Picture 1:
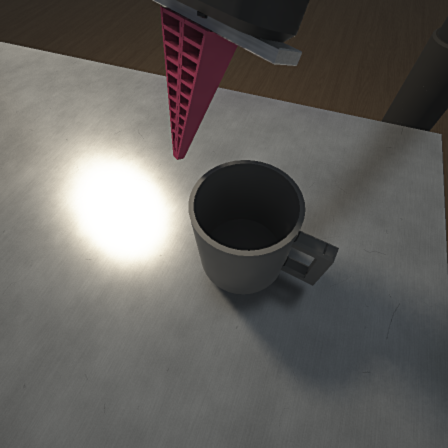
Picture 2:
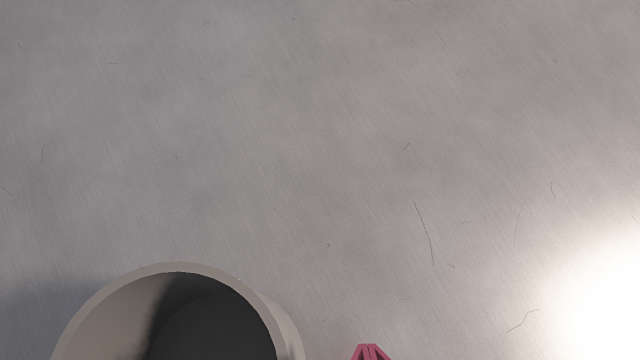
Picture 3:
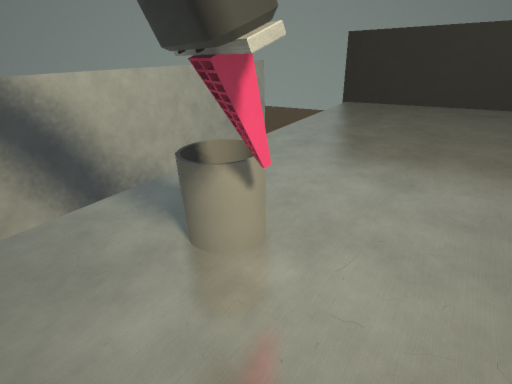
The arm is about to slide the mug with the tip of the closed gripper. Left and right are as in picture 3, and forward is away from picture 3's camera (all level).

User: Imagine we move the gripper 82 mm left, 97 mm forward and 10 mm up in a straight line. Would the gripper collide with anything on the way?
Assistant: No
